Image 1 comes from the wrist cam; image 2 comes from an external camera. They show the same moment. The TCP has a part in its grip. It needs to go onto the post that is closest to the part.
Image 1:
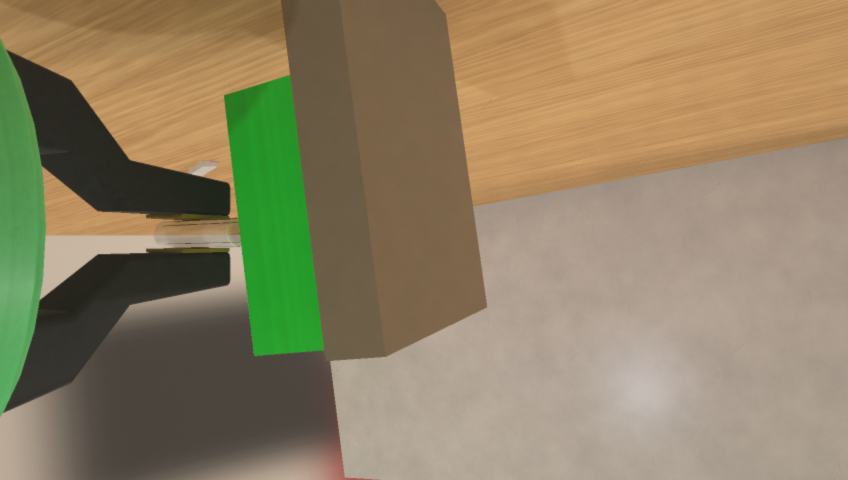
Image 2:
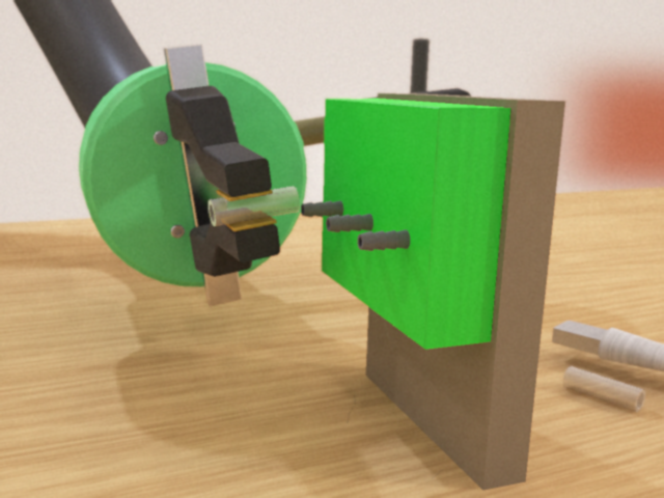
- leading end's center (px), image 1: (238, 232)
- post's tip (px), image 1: (243, 217)
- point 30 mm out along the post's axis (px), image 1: (154, 235)
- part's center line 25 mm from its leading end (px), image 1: (166, 234)
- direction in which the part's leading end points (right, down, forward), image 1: [0.92, -0.02, -0.39]
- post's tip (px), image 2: (302, 209)
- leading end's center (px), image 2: (296, 198)
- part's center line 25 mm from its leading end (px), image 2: (212, 213)
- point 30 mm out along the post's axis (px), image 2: (201, 213)
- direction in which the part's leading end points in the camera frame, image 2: [0.92, -0.19, 0.34]
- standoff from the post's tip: 2.1 mm
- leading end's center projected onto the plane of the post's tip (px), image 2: (302, 198)
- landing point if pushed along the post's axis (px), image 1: (244, 231)
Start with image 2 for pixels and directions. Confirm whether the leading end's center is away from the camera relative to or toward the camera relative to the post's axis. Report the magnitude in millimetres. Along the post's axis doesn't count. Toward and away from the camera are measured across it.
toward, 0.7 mm
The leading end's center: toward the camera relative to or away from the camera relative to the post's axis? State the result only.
toward
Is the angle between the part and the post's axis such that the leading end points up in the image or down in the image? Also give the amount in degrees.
up, 7°
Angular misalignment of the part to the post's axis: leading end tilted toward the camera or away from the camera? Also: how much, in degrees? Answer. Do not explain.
away, 1°
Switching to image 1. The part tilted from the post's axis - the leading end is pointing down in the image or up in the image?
down
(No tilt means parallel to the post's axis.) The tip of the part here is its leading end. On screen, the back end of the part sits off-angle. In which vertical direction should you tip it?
Down
